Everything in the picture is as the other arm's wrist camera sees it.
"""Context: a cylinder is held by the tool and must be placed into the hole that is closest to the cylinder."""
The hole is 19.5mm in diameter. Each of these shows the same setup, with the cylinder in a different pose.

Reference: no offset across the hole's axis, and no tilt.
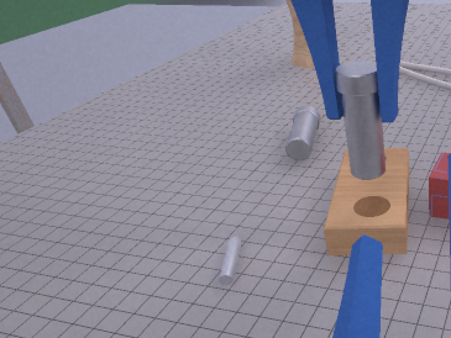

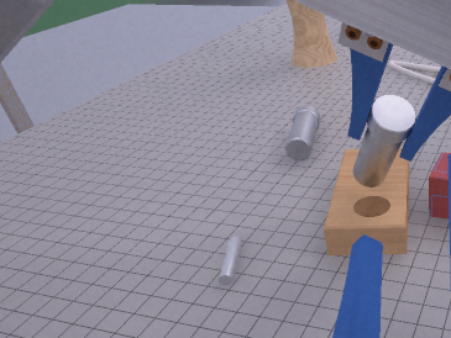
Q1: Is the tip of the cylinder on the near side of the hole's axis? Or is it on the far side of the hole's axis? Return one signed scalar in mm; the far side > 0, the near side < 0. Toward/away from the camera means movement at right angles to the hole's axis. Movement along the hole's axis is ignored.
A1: 10.5

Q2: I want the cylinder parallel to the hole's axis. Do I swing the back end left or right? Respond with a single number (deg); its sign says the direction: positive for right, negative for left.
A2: -15
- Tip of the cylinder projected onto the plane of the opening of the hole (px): (371, 195)

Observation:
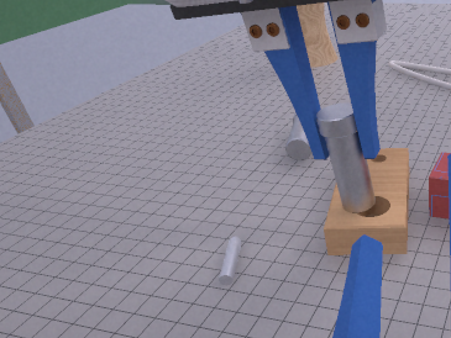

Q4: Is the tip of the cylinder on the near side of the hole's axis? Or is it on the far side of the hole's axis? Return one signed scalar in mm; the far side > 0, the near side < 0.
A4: 1.3

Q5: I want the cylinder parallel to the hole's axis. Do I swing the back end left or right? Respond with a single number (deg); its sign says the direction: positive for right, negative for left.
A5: 6
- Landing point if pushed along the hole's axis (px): (359, 206)

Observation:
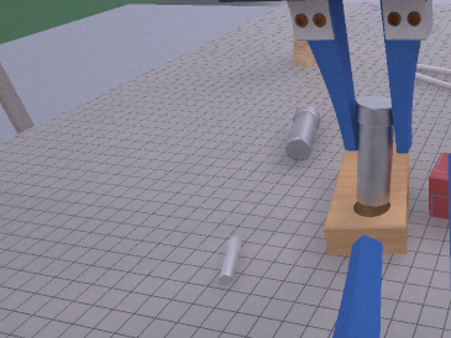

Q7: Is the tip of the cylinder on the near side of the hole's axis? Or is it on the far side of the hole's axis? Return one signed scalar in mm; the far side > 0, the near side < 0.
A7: 2.3

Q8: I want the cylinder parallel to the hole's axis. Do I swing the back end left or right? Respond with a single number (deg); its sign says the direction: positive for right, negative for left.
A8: -7
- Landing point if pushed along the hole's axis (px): (373, 203)

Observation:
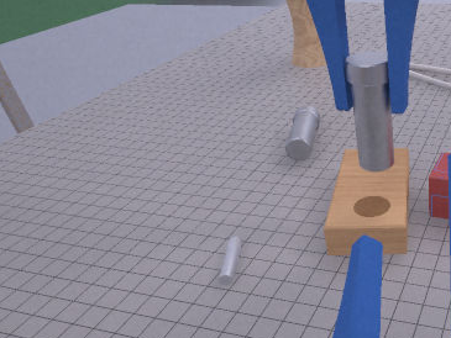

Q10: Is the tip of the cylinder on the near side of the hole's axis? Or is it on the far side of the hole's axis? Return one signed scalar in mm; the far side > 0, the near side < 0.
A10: 0.3

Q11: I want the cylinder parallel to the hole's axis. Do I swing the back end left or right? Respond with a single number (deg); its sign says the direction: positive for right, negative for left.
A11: 0
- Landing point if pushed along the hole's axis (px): (380, 205)

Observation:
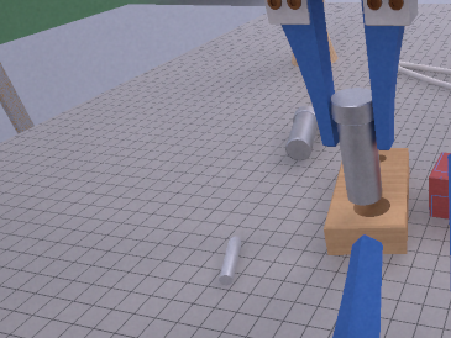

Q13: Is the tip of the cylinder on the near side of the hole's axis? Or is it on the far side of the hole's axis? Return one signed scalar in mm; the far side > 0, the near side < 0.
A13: -7.7

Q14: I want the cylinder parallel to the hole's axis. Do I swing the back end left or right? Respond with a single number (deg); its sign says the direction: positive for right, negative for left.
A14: 0
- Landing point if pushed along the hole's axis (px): (367, 215)

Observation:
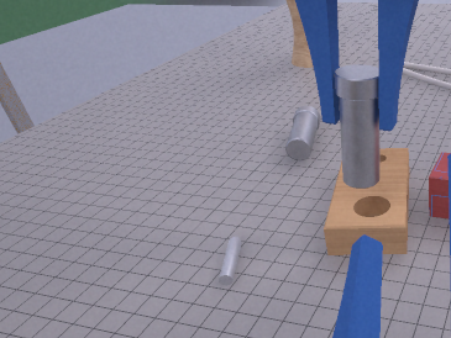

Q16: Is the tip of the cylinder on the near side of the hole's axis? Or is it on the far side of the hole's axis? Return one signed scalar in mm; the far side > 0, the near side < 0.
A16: -10.0

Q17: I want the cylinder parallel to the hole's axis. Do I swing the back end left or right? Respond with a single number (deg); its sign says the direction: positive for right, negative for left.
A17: -4
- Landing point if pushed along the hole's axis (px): (365, 218)

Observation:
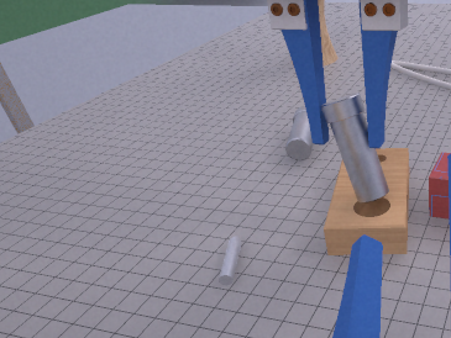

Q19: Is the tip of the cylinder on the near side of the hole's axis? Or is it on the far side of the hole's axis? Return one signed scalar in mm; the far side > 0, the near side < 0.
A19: 2.4

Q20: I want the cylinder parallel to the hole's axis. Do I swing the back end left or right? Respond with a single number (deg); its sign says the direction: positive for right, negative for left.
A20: 13
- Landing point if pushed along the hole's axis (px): (374, 203)
